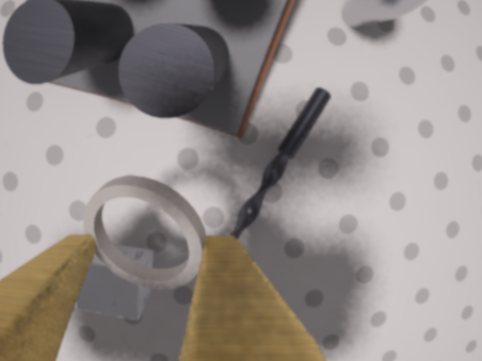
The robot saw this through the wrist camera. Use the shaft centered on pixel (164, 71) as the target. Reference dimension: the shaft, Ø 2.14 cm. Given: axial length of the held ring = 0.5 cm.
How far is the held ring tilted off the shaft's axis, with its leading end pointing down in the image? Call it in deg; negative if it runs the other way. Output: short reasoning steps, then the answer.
Leading end at (146, 231)
10 mm back along its center line: (130, 256)
If it were straight, that would be at (135, 254)
The difference has a component of 3.1 px down in the image
At about 3.68 px/mm, that's 3.1 / 3.68 = 0.8 mm
Its back end leans asin(0.8 / 10) = 5° that way, so its leading end points up in the image
=> -5
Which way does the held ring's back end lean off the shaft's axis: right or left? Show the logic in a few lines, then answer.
Leading end at (146, 231)
10 mm back along its center line: (130, 256)
If it were straight, that would be at (135, 254)
The difference has a component of 5.9 px left
At about 4.06 px/mm, that's 5.9 / 4.06 = 1.5 mm
Its back end leans asin(1.5 / 10) = 9° that way, so its leading end points right
=> Left
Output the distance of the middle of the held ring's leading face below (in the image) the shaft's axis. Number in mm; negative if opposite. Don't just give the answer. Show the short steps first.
Leading end at (146, 231), shaft at (164, 71)
Gap along the axis ≈ 4.0 mm
Pushed straight on, it lands at (150, 222)
Its miss has a component of 152.4 px down in the image
Scale that way ≈ 4.06 px/mm
Offset = 152.4 / 4.06 = 37.5 mm
=> 37.5
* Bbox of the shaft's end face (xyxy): [118, 23, 213, 118]
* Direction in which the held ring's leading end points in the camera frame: [0.15, -0.57, 0.81]
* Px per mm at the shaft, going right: 4.5
